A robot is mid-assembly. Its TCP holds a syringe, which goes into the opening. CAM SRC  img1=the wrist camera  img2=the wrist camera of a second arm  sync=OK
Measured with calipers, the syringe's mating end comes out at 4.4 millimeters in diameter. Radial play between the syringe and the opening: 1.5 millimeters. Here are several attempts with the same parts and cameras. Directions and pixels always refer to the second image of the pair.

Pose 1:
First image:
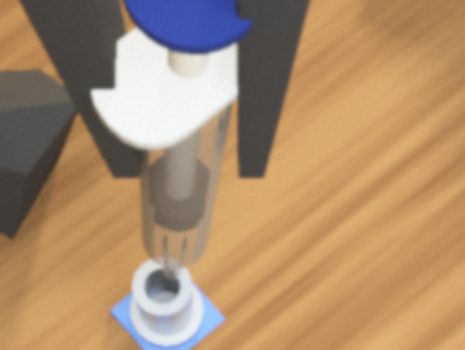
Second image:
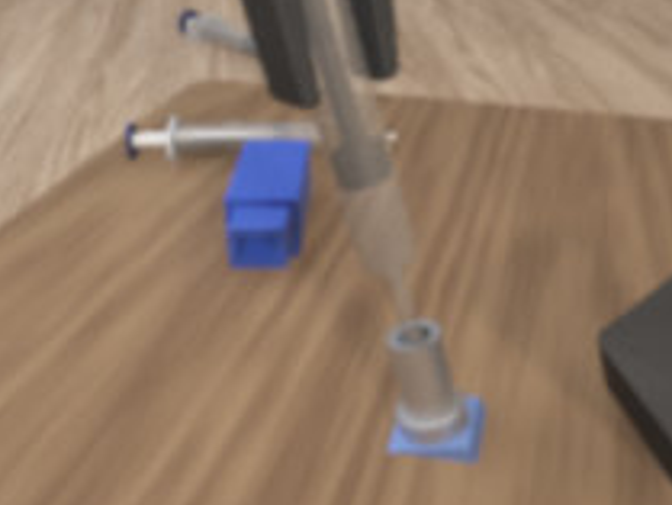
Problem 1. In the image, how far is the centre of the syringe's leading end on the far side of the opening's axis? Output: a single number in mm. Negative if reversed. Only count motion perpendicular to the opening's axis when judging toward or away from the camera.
-3.6
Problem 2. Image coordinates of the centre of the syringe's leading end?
(414, 341)

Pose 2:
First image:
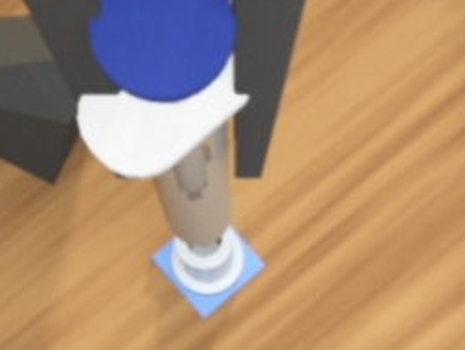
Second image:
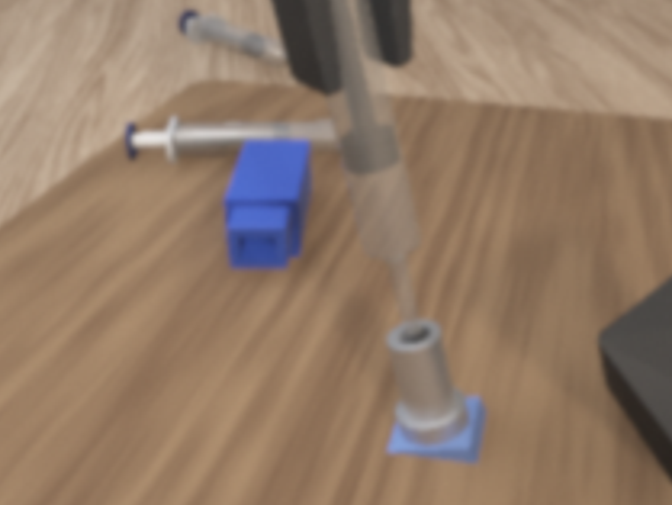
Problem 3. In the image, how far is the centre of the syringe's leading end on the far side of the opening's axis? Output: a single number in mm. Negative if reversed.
0.0
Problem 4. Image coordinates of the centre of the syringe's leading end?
(412, 330)

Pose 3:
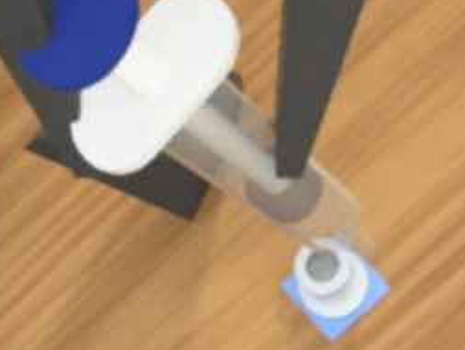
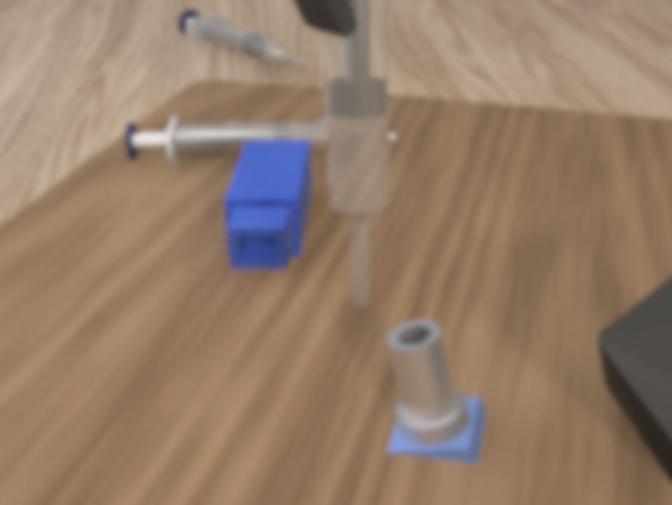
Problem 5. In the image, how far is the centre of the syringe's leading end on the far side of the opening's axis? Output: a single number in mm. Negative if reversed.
-4.9
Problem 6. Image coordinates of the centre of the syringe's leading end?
(361, 302)

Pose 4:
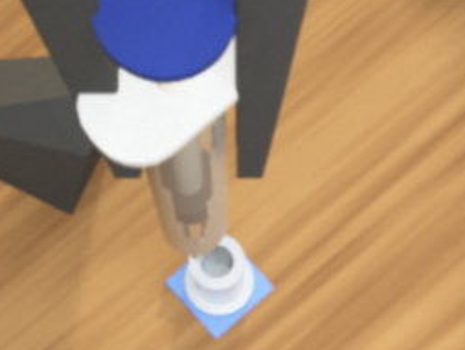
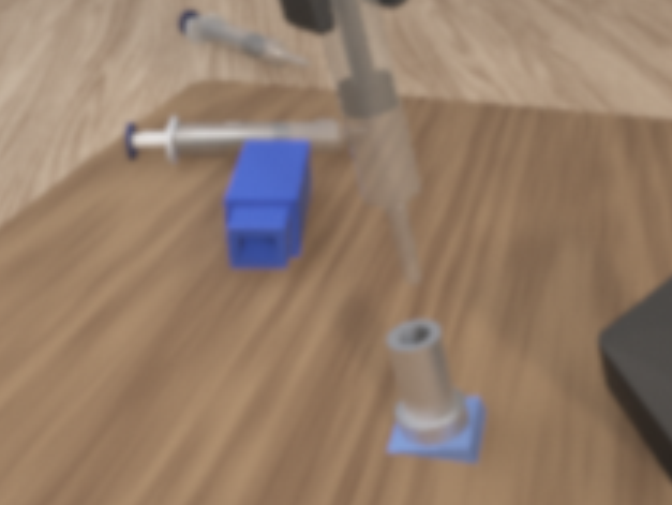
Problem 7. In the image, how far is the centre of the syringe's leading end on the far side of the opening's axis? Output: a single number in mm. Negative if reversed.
2.4
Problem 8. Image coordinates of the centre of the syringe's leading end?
(413, 280)
